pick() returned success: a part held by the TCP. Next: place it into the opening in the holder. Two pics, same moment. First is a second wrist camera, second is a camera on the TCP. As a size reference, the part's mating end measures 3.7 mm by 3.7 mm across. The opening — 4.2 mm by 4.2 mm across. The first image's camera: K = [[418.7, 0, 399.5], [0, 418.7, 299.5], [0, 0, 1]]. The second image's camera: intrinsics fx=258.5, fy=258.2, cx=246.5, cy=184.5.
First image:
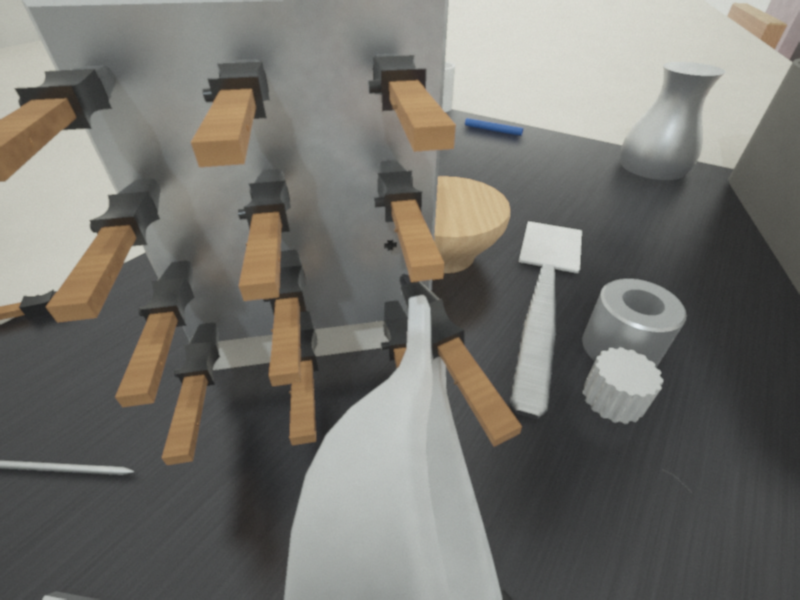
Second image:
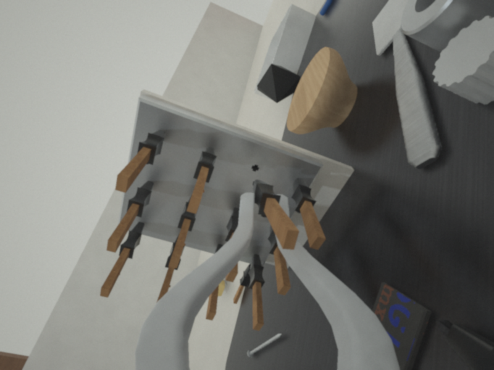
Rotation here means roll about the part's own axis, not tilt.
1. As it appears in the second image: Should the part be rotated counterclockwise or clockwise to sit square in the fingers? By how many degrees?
8.4 deg counterclockwise
